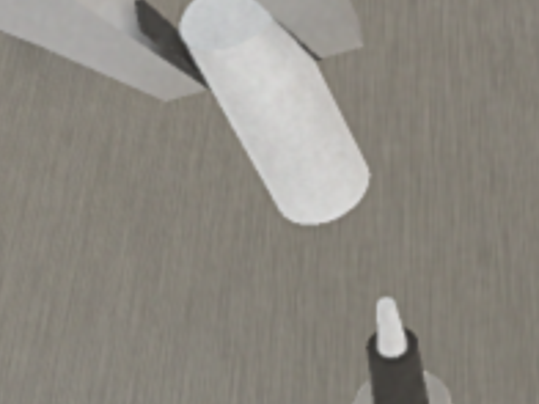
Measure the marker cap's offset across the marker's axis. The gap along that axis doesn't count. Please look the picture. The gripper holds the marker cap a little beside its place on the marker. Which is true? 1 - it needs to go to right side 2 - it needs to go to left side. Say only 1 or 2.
1
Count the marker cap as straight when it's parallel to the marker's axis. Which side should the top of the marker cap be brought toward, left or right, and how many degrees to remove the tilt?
Right, 13°
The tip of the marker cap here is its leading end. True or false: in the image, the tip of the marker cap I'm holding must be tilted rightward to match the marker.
False
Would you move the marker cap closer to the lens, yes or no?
No
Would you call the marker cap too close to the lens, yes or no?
Yes
